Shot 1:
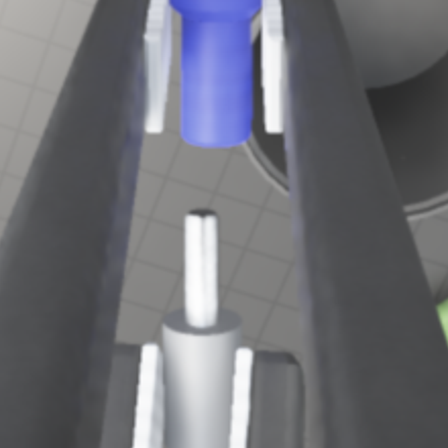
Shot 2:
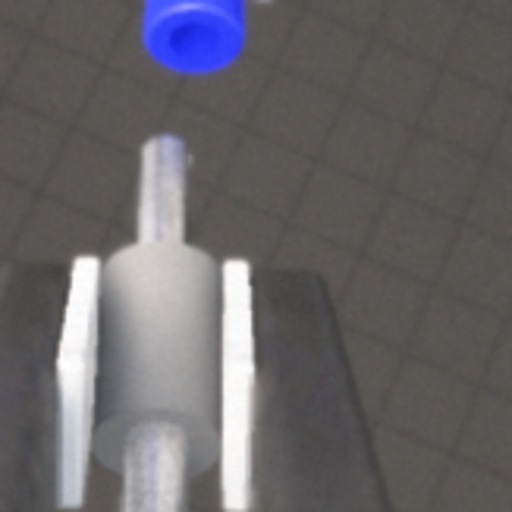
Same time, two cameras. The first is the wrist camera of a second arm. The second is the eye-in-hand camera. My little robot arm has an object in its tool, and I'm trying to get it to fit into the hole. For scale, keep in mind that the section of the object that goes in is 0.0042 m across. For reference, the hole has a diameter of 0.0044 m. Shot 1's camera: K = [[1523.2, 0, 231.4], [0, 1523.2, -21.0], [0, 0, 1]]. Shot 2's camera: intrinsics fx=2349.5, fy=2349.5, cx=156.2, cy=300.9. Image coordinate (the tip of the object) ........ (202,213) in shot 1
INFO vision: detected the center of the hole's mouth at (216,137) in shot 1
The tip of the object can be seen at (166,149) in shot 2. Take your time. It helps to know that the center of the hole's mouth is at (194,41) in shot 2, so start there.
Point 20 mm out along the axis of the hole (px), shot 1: (216,293)
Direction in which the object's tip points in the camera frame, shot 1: [0.00, -0.99, -0.16]
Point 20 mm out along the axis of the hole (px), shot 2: (190,218)
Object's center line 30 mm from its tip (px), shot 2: (156,442)
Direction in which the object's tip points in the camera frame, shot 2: [0.03, -0.79, 0.61]
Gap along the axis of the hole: 10.5 mm
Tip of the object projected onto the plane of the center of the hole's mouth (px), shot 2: (169,60)
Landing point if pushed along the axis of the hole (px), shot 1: (201,132)

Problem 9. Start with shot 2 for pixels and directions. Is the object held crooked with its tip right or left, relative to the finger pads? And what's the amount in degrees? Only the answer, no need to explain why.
0 degrees

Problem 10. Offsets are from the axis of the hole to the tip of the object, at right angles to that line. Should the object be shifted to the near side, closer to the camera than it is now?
Yes

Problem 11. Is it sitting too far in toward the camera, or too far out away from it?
Too far out away from it

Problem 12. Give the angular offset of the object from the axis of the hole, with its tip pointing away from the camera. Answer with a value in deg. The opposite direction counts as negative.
0

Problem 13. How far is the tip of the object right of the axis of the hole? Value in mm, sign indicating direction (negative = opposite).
-2.1

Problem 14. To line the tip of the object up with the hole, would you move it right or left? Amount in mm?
Right, 2.1 mm
